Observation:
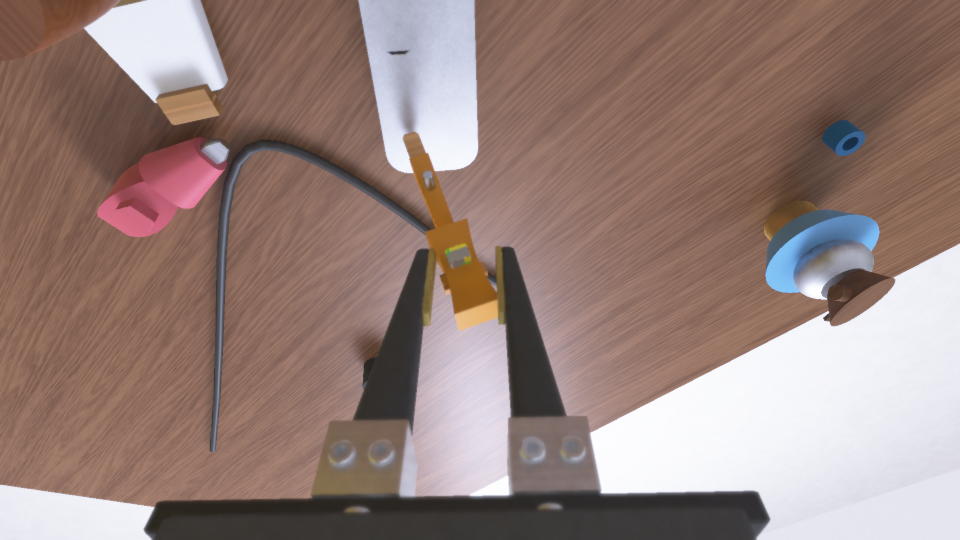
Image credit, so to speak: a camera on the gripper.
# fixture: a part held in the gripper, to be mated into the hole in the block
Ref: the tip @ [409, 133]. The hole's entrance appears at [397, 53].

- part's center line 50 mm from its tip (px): [445, 226]
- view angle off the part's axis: 42°
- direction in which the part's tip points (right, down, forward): [-0.33, -0.80, 0.51]
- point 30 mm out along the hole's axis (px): [398, 91]
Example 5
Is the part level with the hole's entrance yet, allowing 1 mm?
yes
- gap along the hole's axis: 0.5 mm
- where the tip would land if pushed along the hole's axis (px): [409, 132]
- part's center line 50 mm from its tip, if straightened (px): [412, 211]
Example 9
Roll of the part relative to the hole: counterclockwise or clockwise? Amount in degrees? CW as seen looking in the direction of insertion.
counterclockwise, 6°
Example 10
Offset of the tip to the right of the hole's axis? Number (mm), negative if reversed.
3.6
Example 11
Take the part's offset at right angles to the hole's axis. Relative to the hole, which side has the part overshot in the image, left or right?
Right
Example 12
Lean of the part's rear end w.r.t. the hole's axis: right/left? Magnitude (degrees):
right, 13°
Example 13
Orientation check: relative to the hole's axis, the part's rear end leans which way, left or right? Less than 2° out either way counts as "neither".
right
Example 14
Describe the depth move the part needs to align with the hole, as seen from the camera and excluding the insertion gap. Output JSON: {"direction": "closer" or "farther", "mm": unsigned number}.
{"direction": "closer", "mm": 31.4}
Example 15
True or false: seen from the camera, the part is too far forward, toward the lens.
False
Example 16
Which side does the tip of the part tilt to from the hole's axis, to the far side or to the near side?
near side
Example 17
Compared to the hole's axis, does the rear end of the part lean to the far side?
yes
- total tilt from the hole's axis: 17°
